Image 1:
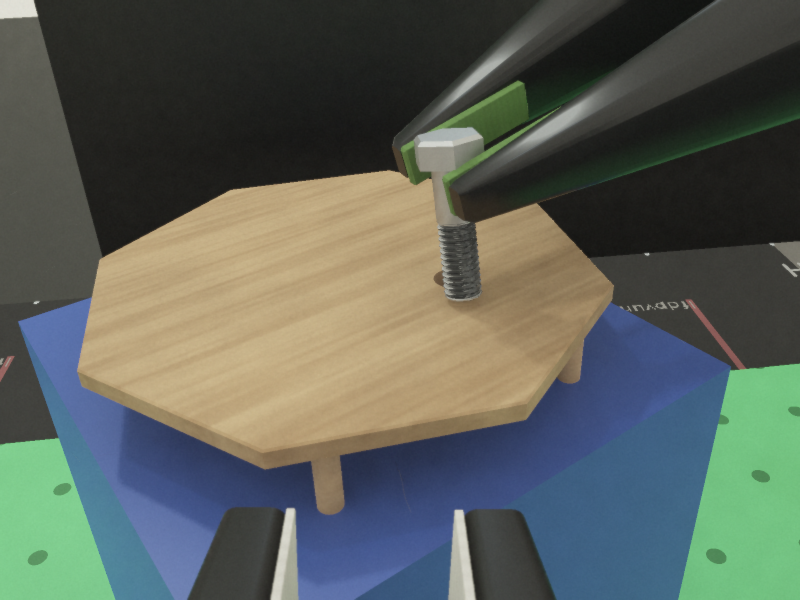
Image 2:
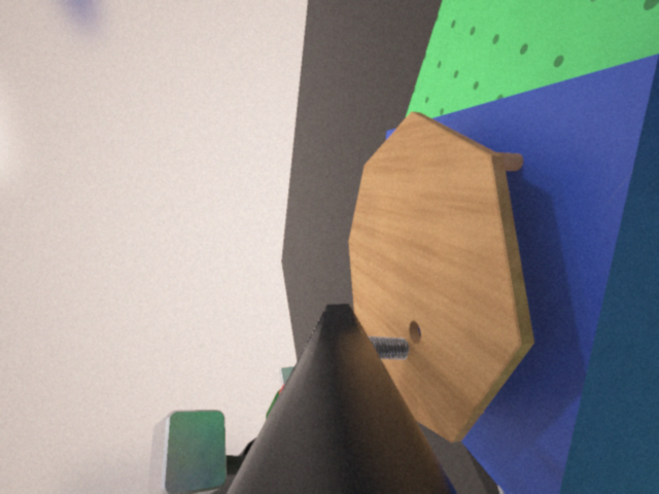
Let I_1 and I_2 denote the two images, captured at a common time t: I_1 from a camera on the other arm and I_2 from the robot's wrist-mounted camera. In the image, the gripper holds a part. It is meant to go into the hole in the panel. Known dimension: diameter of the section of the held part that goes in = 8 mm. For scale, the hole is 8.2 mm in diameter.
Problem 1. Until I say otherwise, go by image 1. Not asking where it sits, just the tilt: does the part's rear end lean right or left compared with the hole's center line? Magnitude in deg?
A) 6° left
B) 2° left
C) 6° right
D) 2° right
A

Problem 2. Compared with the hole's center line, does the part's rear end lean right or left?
Left

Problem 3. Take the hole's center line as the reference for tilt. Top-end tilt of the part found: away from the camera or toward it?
The top end is tilted 8° away from the camera.

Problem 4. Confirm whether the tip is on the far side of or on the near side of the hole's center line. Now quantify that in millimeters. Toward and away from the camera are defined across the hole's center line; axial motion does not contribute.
9 mm to the near side

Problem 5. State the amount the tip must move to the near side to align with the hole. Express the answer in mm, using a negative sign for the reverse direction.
-9
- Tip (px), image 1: (463, 294)
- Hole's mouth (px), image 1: (452, 278)
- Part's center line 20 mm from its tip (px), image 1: (454, 202)
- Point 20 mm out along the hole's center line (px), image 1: (451, 193)
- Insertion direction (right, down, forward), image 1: [0.03, 0.85, 0.52]
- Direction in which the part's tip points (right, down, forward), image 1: [0.12, 0.91, 0.39]
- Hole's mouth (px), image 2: (414, 332)
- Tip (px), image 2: (403, 348)
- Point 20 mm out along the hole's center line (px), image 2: (362, 337)
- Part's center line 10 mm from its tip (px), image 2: (380, 347)
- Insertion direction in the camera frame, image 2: [0.96, -0.02, 0.27]
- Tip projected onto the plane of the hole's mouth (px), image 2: (407, 348)
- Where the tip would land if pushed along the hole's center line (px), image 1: (463, 300)
